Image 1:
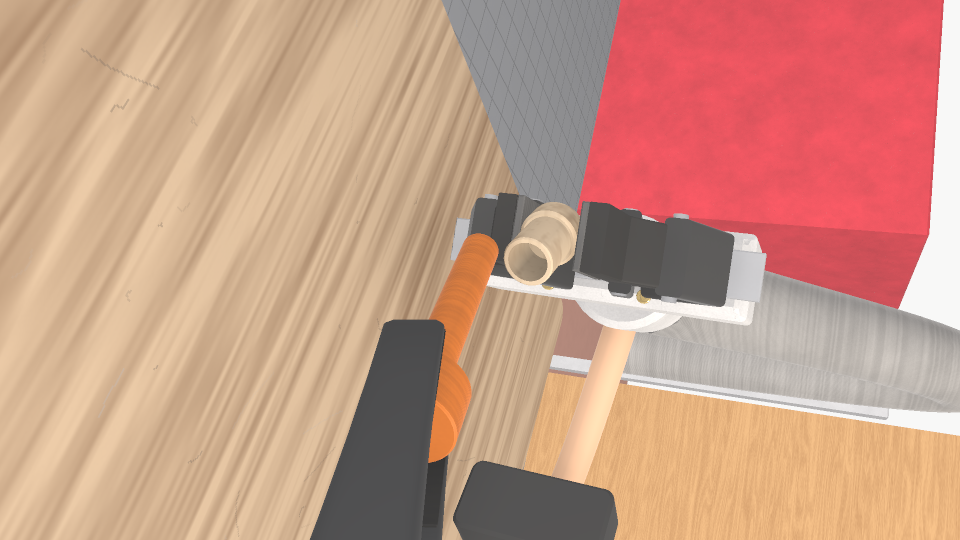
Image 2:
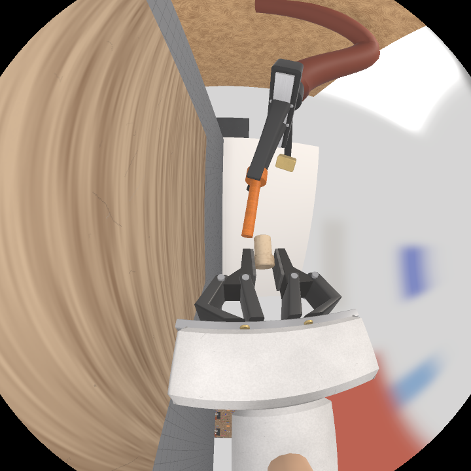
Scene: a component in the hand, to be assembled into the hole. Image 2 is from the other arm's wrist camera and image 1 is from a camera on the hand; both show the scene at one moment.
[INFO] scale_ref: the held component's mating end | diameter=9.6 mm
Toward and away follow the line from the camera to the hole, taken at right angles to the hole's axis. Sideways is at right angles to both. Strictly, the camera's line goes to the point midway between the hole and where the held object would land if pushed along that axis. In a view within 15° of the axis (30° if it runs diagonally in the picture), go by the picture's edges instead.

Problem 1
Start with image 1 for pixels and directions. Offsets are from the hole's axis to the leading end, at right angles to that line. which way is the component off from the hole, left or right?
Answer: left
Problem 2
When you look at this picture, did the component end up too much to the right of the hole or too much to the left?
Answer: left
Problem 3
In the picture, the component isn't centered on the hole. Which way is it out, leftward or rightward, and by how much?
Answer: Leftward, 11.2 mm
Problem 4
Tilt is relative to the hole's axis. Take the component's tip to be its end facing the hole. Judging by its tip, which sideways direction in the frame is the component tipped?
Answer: Left
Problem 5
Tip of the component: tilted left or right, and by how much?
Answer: Left by 13.1°
